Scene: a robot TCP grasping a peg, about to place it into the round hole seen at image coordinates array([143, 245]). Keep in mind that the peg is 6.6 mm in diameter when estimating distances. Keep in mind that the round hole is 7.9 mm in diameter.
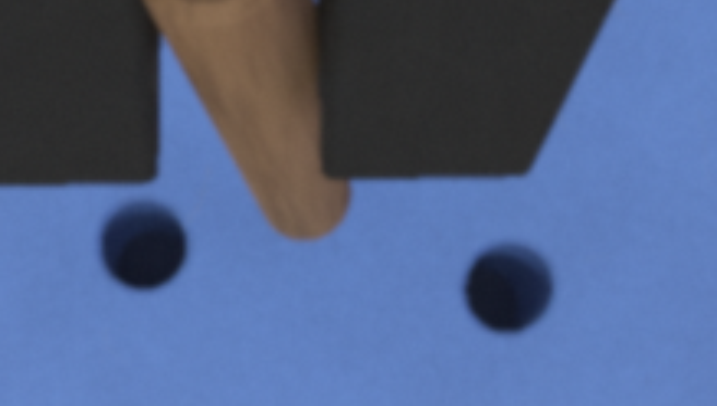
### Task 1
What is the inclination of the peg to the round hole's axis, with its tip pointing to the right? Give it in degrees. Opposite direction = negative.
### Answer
+5
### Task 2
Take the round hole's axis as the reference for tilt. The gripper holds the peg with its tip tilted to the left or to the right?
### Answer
The tip is tilted to the right.
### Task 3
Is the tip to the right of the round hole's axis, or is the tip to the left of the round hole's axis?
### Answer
Right
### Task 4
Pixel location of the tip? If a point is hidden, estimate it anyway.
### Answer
(306, 195)
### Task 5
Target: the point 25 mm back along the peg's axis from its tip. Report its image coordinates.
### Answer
(280, 127)
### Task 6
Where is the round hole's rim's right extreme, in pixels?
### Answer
(186, 244)
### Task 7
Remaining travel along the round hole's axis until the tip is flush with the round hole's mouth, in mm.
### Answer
Can't tell exactly when looking along the axis: roughly 16 to 33 mm. A side view would settle it.
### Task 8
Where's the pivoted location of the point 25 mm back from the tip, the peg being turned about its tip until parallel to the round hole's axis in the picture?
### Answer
(322, 129)
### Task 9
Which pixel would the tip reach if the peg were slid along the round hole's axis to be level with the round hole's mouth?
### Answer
(293, 247)
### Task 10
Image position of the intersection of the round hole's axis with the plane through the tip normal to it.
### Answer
(119, 192)
